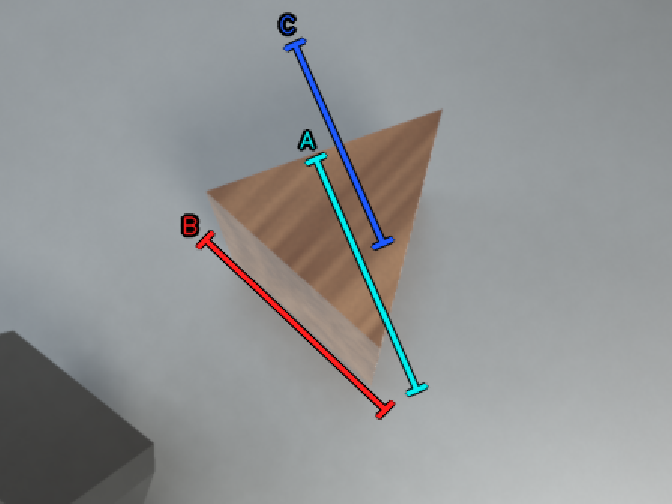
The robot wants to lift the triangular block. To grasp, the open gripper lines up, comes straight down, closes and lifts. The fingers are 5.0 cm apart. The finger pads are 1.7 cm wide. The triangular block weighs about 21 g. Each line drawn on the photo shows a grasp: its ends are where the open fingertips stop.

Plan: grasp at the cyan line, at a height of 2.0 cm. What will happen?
It's held firmly, and lifts cleanly.
